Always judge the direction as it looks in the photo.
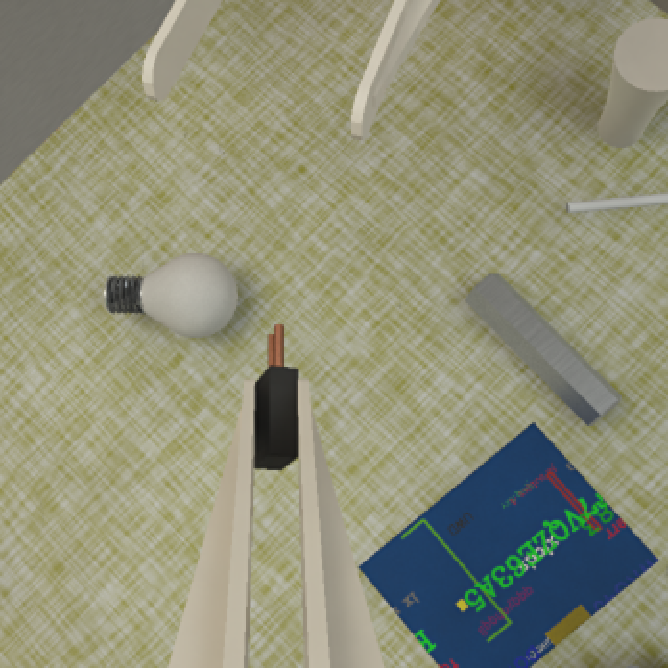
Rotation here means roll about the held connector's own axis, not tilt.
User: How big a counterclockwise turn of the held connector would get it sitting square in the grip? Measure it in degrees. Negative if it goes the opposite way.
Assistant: 17
